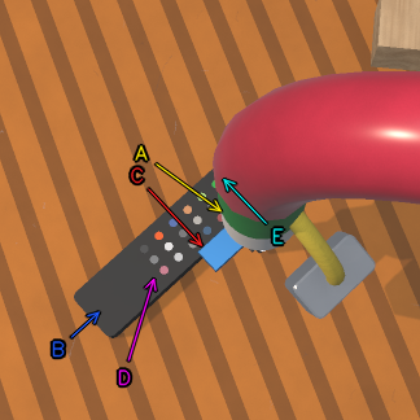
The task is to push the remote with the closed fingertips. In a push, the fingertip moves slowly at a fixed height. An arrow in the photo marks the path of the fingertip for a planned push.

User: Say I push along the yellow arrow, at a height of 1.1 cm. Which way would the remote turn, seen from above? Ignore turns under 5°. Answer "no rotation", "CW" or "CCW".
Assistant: CW
